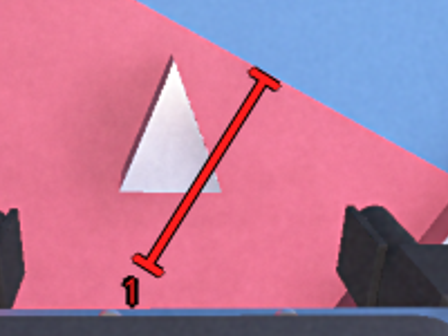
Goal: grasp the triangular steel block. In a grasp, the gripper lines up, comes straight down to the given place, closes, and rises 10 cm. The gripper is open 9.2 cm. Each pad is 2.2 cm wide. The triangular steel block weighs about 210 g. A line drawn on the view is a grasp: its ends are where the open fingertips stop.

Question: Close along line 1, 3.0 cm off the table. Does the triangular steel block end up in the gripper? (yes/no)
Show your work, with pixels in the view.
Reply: Open fingertips: [148, 265] and [264, 78]
Way in: clear.
Between the pads: nothing. They close 0.7 cm short of it.
Answer: no
